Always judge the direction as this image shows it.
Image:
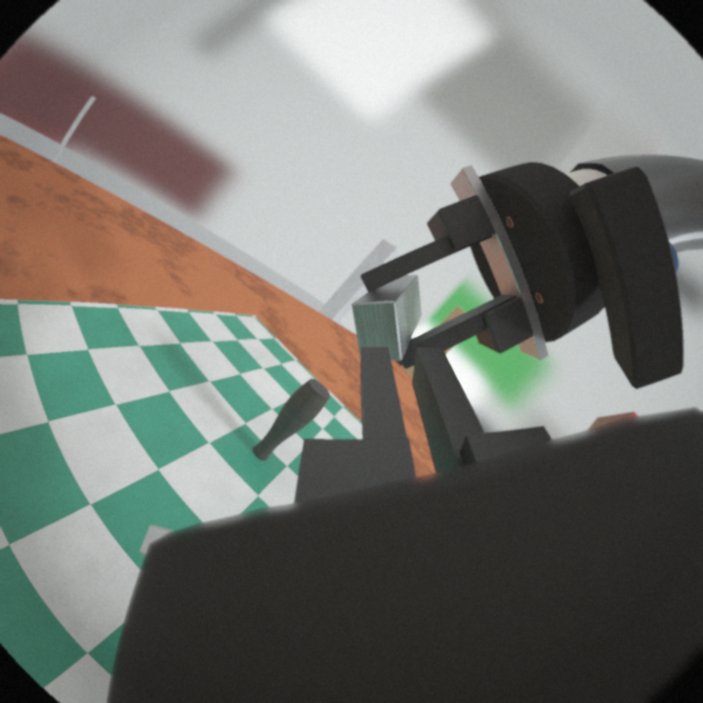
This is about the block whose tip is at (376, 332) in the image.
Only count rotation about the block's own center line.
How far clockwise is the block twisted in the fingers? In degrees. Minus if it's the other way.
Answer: 20
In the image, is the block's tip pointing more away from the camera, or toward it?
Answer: Toward
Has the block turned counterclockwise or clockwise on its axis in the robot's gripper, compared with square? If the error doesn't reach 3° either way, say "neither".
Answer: Clockwise
